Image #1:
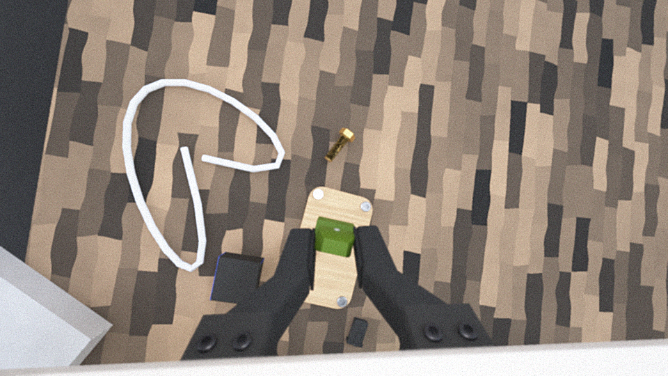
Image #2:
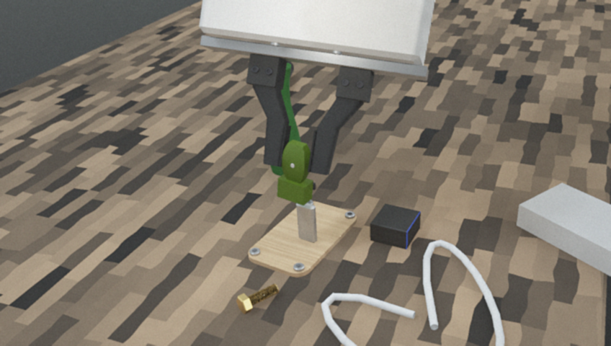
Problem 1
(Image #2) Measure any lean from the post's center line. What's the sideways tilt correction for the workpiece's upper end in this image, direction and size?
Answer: Left, 7°
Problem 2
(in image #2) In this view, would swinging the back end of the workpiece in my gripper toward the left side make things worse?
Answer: No
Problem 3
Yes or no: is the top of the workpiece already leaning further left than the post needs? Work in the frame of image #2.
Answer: no
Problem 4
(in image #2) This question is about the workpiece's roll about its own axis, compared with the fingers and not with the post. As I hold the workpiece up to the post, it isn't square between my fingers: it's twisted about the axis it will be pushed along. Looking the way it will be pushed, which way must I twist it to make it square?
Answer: Counterclockwise
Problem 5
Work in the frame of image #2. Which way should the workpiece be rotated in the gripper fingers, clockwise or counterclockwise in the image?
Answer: Counterclockwise
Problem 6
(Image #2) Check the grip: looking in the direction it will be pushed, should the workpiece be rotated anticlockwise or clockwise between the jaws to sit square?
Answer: It should be rotated anticlockwise between the jaws.
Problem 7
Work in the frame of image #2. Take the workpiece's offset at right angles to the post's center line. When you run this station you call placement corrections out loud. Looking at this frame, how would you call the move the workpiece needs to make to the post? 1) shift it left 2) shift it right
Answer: 2
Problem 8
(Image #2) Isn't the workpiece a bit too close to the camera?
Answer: Yes
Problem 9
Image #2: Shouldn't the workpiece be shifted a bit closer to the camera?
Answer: No
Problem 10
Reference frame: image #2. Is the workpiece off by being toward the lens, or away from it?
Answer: Toward the lens, 8.9 mm.
